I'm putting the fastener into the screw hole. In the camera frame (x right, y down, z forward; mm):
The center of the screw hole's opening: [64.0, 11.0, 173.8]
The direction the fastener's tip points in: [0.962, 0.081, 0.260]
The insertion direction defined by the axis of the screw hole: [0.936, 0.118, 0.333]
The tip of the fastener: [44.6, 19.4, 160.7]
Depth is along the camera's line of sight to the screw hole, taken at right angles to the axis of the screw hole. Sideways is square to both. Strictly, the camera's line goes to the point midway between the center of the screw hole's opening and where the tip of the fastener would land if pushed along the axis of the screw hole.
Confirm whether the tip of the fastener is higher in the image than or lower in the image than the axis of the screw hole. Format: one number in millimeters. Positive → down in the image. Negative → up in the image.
11

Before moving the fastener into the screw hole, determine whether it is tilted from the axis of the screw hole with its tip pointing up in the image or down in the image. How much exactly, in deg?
Up, 2°

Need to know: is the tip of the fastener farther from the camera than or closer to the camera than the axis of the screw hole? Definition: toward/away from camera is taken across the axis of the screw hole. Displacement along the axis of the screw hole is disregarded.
Closer

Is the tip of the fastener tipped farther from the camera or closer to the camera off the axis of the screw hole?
Closer
